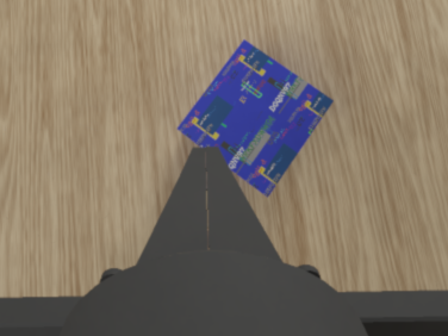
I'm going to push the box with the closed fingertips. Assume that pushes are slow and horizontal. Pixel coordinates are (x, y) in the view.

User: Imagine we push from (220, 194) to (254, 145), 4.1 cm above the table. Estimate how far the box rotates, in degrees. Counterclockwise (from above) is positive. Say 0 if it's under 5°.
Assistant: 17
